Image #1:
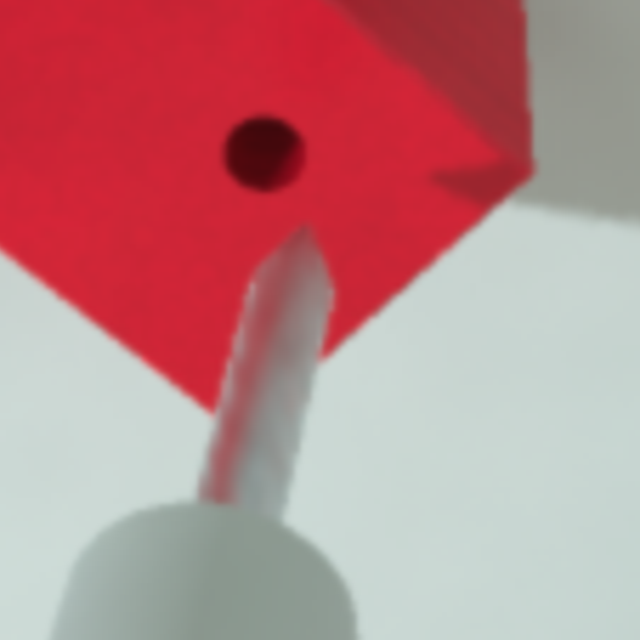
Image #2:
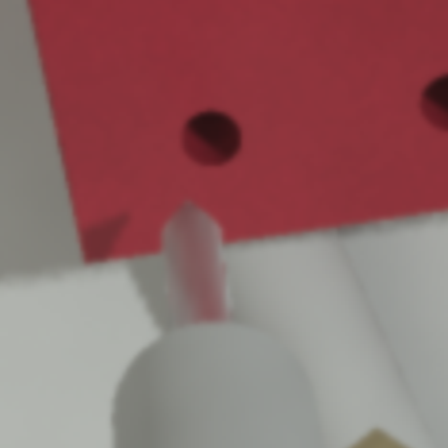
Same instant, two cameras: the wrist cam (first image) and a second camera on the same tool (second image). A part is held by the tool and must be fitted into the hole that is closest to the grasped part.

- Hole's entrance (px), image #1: (264, 154)
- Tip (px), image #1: (307, 228)
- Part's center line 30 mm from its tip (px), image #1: (221, 575)
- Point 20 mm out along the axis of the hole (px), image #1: (244, 360)
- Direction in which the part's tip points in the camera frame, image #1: [0.15, -0.64, 0.75]
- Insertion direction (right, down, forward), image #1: [0.07, -0.66, 0.75]
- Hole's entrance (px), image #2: (211, 138)
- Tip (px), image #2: (187, 203)
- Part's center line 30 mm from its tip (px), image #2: (211, 390)
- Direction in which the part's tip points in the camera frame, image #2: [-0.07, -0.48, 0.88]
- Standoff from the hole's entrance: 7.1 mm
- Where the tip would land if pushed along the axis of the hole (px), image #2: (188, 161)
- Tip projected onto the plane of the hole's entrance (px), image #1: (311, 159)

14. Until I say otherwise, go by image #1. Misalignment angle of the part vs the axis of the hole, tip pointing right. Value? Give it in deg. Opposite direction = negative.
5

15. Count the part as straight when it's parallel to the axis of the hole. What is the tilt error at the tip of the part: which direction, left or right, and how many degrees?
Right, 5°

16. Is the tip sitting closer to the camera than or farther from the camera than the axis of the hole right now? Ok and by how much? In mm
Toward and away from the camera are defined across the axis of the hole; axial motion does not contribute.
Farther, 0.1 mm
